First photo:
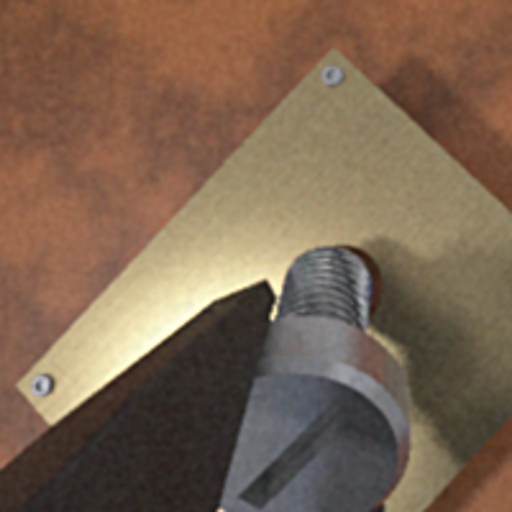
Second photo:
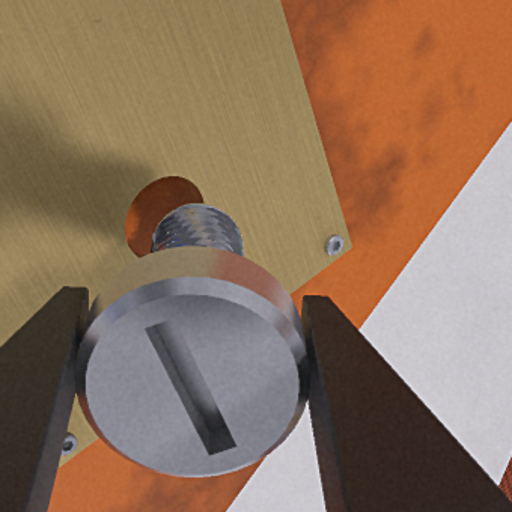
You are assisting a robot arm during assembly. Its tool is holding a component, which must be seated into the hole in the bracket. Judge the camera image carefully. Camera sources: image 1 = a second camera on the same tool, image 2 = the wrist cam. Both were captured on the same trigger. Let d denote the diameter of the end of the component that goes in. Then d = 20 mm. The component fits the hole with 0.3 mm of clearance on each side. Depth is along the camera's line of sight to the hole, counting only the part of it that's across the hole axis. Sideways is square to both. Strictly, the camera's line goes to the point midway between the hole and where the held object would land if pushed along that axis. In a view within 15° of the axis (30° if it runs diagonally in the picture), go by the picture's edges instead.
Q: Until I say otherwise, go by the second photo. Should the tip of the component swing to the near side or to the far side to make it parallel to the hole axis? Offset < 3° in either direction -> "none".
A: near side

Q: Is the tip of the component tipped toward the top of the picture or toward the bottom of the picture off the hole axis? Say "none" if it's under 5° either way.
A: up

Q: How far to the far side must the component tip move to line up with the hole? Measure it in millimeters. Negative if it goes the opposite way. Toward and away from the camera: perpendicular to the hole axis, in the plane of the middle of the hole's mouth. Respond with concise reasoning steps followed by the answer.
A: The second photo: tip at (197, 244), hole at (165, 220)
The first photo: tip at (328, 282), hole at (341, 286)
Let g be the gap along the axis, d the offset away from the second photo's camera, and s the offset downward in the second photo
s ≈ 0.2 mm
In the second photo it looks 8.5 mm out along the axis: 0.62 g + 0.79 d = 8.5
In the first photo it looks -1.0 mm across the axis (down is positive): -0.95 d + 0.32 s = -1.0
Solving: g = 12.3 mm, d = 1.1 mm
Final answer: -1.1

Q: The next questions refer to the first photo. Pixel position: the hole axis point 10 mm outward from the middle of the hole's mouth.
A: (328, 286)

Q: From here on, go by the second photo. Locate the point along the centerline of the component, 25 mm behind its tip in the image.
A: (195, 297)

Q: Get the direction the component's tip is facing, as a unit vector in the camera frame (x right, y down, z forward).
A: [0.00, -0.44, 0.90]

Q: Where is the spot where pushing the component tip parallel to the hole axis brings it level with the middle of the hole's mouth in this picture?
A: (168, 223)

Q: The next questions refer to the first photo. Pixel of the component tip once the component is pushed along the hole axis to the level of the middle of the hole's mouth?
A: (344, 282)
